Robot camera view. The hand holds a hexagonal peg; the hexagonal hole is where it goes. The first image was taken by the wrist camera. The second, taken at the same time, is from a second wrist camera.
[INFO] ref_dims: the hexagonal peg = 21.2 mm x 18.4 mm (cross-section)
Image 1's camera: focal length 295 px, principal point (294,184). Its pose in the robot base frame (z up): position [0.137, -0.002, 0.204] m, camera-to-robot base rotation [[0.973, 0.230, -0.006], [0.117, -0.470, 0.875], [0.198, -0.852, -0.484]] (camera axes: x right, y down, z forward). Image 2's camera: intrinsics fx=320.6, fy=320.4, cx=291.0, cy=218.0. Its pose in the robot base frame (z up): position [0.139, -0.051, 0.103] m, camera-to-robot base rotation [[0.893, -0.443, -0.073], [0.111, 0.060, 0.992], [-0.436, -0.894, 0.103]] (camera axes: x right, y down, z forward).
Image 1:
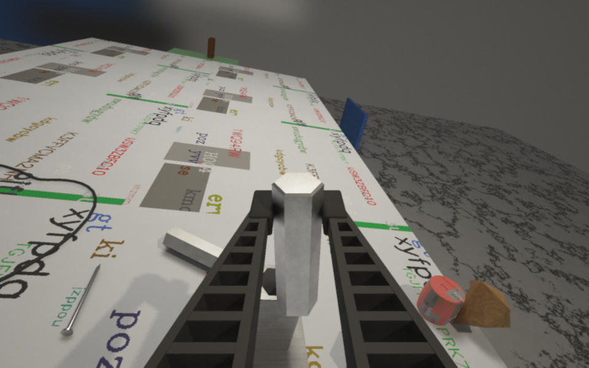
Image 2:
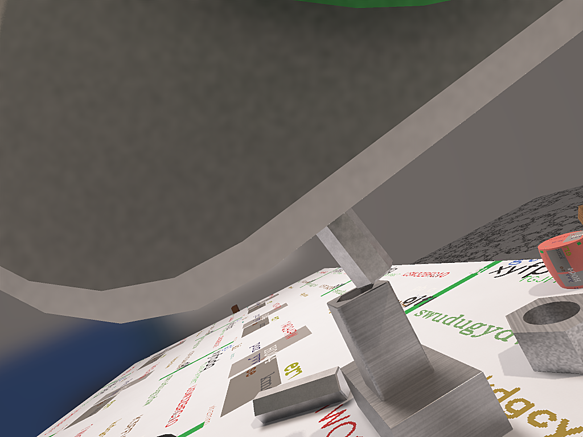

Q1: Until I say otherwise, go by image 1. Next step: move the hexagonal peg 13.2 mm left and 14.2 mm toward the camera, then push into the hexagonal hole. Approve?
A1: Not yet. That move goes the wrong way. Tilt the hexagonal peg's top 11 deg right and 3 deg away from the camera, pivoting on its bottom. Roll it 7 deg counterclockwise, as seen from its top. Shift the hexagonal peg 13.2 mm left and 14.2 mm away from the camera. Then guide it straight in.
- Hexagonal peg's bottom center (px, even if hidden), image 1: (297,301)
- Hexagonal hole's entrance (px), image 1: (277,281)
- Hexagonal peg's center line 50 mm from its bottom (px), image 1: (297,225)
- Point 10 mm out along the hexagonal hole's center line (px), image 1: (280,269)
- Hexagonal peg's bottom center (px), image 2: (376,276)
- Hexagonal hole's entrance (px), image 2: (355,292)
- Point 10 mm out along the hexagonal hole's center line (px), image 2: (346,274)
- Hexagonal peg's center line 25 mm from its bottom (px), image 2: (343,233)
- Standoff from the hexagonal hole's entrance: 5.5 mm
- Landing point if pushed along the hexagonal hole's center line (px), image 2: (382,286)
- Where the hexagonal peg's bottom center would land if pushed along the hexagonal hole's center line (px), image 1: (295,308)
